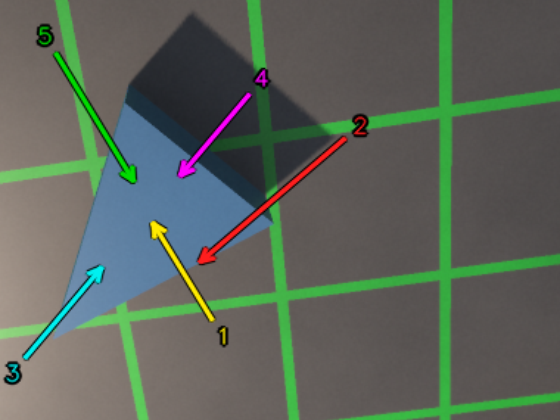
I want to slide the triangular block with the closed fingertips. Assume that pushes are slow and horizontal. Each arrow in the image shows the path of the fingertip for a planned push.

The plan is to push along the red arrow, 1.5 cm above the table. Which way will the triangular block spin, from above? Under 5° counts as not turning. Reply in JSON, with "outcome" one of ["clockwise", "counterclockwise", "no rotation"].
{"outcome": "clockwise"}
